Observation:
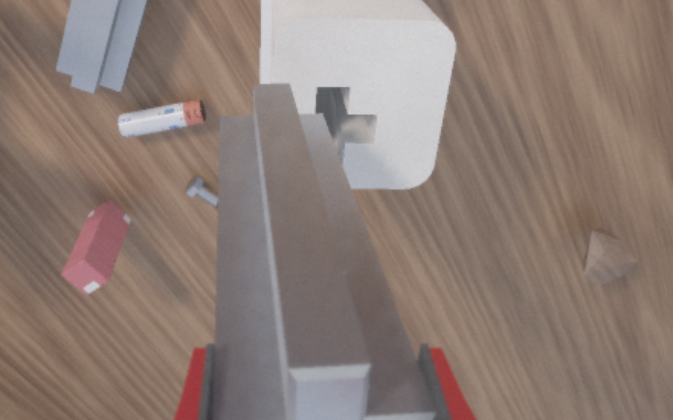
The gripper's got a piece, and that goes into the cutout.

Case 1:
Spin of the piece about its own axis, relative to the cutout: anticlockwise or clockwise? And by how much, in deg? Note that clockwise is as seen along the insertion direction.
anticlockwise, 1°

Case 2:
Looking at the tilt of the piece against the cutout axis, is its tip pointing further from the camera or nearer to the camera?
further

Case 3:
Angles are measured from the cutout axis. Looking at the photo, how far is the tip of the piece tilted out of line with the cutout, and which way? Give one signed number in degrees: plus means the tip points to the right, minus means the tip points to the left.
-4°

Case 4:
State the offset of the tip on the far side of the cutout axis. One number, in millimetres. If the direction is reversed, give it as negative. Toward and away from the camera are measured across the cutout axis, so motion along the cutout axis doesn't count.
-14.5

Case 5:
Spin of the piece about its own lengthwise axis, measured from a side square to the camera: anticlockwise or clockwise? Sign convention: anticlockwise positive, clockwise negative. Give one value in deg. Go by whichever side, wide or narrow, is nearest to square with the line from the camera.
-9

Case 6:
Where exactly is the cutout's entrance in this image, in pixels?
(330, 128)

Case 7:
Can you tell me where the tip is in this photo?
(271, 129)

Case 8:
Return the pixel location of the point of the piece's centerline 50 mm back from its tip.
(284, 211)

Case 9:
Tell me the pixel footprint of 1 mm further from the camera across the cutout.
2.2

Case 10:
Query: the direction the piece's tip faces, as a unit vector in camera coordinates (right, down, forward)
[-0.07, -0.42, 0.90]

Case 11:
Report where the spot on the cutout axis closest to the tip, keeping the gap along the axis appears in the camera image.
(336, 157)

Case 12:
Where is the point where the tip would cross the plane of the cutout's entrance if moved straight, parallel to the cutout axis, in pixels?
(270, 102)
